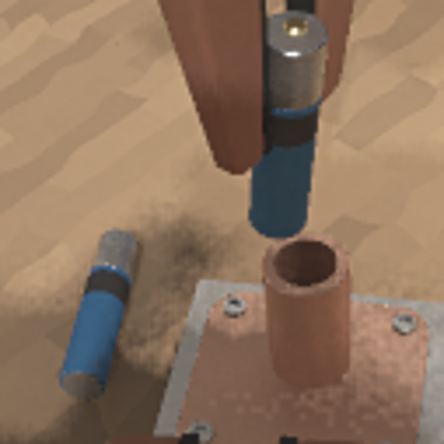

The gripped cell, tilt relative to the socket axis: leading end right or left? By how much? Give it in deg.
Left, 6°
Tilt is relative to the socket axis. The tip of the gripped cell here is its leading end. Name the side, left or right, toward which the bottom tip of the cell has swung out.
left
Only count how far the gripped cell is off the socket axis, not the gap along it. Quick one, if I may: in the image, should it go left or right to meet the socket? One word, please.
right
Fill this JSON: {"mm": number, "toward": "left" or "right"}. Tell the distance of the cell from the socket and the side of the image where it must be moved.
{"mm": 5, "toward": "right"}
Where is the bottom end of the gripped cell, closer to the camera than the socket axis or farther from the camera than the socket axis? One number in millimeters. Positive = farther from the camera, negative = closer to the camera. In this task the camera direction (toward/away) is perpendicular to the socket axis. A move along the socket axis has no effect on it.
-1
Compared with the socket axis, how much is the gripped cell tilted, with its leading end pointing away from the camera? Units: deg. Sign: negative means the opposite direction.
+5
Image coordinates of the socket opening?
(305, 262)
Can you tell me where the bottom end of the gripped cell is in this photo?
(277, 218)
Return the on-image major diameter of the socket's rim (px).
65 px
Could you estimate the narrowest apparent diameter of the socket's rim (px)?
47 px
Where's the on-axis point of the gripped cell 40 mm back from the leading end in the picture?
(293, 50)
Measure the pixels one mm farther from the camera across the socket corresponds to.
3.9
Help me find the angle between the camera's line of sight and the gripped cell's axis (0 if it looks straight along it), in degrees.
41°
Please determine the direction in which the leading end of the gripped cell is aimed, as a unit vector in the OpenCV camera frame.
[-0.14, 0.61, 0.78]
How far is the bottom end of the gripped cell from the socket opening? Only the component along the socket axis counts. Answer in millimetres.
13 mm
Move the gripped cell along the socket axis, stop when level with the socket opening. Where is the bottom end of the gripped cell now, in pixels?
(281, 267)
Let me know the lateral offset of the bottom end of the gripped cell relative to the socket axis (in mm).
5 mm
